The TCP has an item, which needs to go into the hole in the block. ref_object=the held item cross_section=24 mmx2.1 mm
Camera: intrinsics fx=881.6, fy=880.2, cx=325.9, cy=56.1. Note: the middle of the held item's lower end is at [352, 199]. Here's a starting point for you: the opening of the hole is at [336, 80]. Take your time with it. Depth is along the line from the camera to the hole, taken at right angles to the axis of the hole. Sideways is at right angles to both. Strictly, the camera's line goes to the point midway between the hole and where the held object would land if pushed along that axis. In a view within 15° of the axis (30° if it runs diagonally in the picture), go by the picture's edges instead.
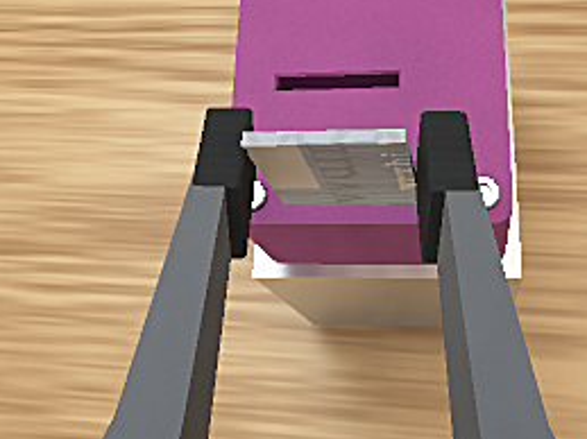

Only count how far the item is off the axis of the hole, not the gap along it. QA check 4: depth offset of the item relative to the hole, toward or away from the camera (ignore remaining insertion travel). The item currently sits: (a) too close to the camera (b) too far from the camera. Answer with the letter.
a
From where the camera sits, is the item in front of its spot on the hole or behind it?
in front
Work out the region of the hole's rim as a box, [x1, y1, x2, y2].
[276, 72, 398, 89]
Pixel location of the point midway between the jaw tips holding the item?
[335, 145]
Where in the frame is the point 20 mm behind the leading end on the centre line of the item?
[335, 163]
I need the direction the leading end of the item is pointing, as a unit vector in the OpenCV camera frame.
[0.16, 0.42, 0.89]
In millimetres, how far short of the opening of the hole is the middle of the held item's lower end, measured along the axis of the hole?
12 mm
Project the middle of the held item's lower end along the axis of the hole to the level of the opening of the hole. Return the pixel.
[359, 215]
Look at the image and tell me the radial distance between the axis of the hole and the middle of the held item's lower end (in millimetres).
28
